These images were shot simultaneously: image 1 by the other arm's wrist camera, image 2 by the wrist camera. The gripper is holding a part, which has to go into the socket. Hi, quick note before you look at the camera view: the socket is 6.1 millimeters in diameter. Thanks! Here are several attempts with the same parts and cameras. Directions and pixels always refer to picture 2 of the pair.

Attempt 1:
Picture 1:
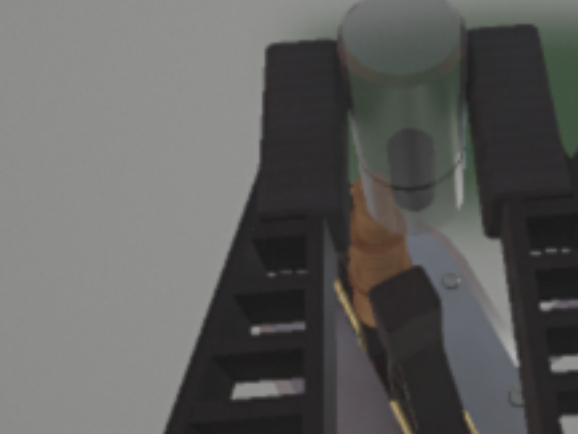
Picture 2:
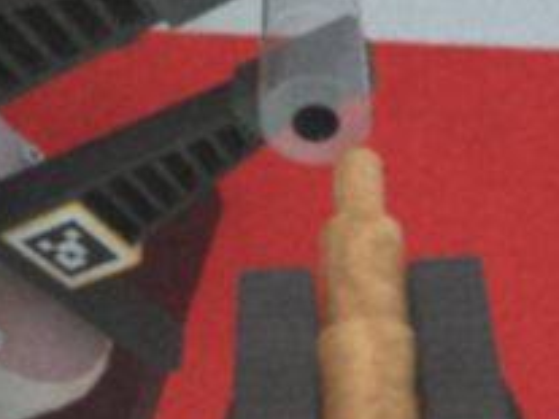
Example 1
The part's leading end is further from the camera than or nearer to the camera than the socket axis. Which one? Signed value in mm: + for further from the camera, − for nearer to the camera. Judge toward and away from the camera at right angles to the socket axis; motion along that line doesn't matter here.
+4.3
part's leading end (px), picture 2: (357, 164)
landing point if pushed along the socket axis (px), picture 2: (356, 149)

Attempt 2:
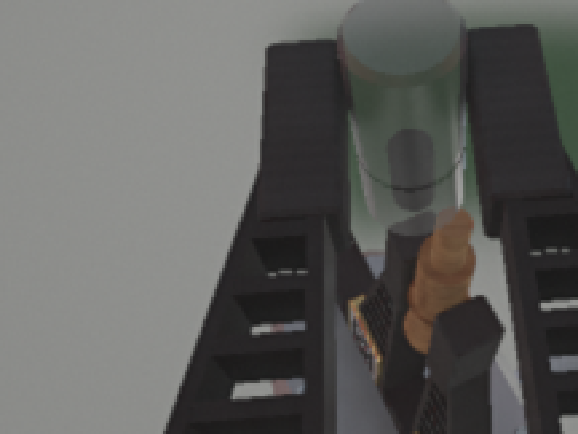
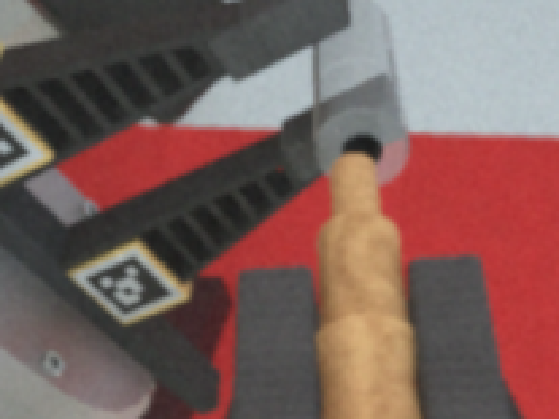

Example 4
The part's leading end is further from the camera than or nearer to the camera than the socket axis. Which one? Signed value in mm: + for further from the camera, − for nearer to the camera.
-6.0
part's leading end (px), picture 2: (353, 170)
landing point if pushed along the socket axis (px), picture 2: (349, 116)
